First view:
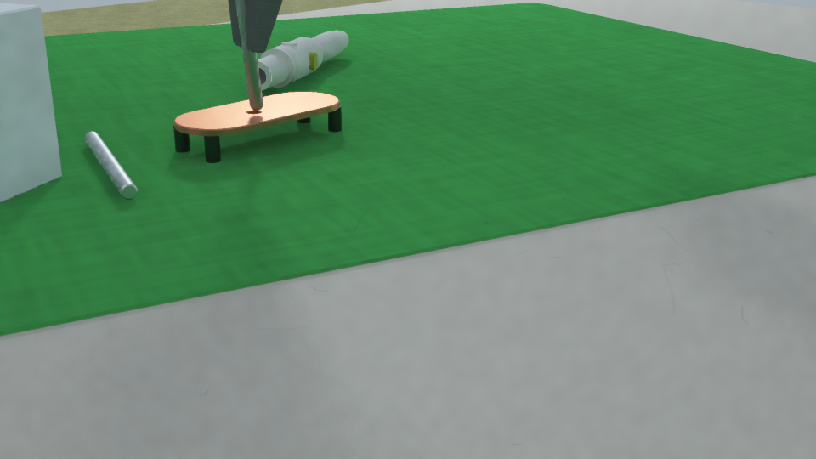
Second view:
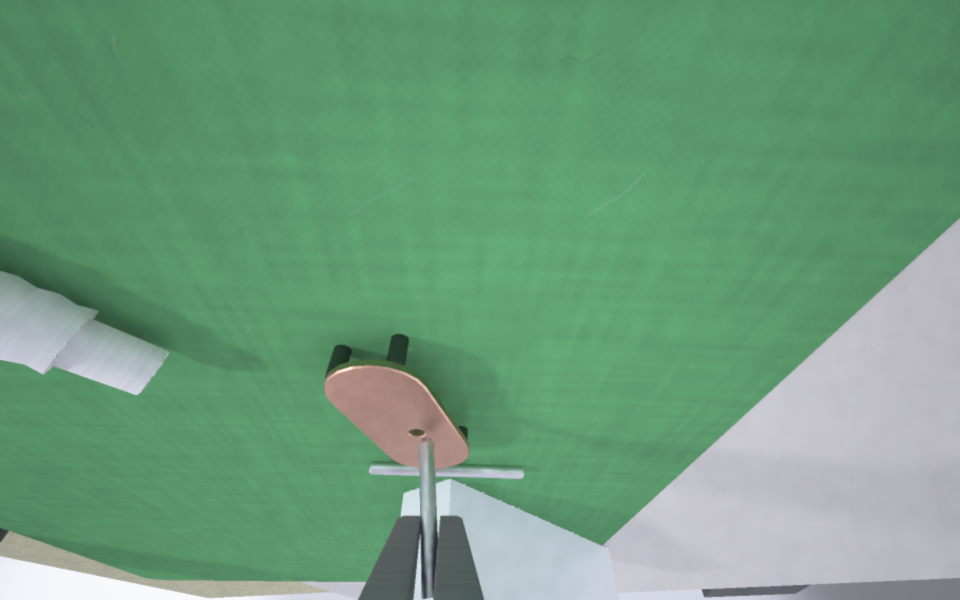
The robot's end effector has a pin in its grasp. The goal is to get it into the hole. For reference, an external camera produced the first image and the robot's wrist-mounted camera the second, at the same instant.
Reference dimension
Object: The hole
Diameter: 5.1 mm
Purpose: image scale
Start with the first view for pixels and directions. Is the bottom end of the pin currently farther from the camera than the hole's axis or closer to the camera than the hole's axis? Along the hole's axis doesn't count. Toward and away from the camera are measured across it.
Closer
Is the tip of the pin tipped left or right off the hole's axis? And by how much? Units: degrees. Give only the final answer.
5 deg right
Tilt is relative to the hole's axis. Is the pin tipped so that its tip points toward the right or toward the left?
Its tip points toward the right.
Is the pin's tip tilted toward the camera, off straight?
No.
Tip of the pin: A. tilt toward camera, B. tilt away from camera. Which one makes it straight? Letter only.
A
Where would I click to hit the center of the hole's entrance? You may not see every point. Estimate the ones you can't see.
(254, 112)
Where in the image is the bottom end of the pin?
(257, 110)
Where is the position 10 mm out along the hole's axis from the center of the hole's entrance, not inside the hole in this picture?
(252, 83)
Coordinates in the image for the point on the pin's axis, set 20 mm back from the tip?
(249, 54)
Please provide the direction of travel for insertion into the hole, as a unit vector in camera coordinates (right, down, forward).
[-0.01, 0.93, 0.36]
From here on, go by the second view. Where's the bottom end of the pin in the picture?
(426, 437)
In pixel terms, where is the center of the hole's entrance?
(416, 433)
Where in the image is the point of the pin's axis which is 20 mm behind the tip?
(428, 509)
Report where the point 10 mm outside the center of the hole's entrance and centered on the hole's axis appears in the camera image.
(413, 465)
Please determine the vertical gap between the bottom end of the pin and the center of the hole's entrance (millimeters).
1.4
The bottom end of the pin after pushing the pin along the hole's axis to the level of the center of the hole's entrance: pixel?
(426, 433)
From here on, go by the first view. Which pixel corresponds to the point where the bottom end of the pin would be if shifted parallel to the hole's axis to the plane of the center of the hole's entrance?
(257, 114)
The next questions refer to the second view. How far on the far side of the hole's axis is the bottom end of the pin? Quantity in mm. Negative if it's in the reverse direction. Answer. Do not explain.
-0.5
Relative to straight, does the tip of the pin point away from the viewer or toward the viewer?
toward
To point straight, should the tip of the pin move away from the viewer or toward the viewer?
away
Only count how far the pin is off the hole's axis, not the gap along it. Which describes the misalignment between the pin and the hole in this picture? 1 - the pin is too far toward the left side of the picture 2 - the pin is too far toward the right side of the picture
2
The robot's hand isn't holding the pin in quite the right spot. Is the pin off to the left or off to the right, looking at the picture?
It's off to the right.
